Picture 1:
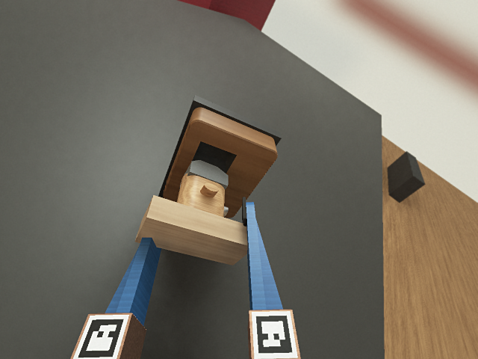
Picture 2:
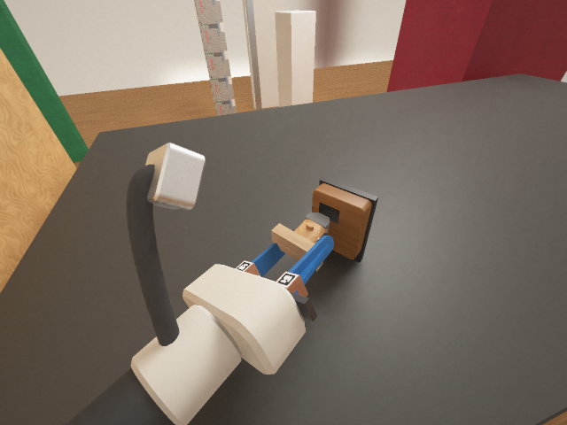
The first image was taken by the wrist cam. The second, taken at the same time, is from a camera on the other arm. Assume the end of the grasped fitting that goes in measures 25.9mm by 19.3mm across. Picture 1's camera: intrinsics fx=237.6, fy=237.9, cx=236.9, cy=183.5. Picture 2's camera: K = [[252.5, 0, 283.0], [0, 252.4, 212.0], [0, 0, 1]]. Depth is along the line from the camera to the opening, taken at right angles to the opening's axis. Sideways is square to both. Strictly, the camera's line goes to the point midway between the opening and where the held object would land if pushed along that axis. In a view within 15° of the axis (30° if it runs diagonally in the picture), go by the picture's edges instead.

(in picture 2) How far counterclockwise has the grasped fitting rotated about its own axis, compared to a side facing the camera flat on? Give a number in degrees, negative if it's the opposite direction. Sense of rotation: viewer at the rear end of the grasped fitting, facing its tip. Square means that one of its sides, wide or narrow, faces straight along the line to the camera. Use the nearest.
24
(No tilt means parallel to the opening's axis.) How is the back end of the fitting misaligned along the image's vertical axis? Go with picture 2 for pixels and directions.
Tilted down
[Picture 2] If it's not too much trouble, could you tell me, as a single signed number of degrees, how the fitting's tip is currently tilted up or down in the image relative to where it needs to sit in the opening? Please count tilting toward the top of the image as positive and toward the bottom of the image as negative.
+2°
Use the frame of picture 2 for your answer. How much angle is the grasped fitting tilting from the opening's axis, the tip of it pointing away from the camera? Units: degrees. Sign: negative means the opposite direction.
-3
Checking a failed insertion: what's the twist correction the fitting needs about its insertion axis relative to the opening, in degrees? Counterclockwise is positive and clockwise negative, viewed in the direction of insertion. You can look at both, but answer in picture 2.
3°
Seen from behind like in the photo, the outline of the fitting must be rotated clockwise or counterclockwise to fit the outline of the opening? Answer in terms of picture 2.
counterclockwise
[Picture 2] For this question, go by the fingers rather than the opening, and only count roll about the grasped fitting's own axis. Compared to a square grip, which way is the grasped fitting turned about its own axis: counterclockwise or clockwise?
clockwise
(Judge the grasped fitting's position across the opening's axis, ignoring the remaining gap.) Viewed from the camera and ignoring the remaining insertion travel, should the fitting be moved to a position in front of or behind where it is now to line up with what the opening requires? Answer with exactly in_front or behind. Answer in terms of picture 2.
in_front
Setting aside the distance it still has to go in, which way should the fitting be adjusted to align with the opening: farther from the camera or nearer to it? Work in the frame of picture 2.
Nearer
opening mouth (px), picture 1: (213, 159)
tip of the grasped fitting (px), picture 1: (205, 167)
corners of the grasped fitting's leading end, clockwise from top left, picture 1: (199, 159), (217, 166), (211, 175), (194, 169)
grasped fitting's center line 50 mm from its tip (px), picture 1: (197, 229)
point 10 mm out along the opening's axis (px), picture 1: (212, 168)
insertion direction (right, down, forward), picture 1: [-0.02, -0.69, 0.73]
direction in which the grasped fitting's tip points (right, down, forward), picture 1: [0.00, -0.73, 0.69]
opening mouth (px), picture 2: (328, 213)
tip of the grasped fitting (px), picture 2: (323, 218)
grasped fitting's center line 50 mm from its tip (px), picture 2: (298, 245)
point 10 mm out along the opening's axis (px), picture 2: (324, 217)
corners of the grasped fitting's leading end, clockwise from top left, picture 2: (319, 212), (329, 217), (328, 223), (318, 218)
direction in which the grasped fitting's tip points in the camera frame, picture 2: [0.62, -0.56, 0.55]
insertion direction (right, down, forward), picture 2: [0.63, -0.51, 0.58]
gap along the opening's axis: 5 mm
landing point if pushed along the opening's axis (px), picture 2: (325, 215)
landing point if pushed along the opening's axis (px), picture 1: (206, 163)
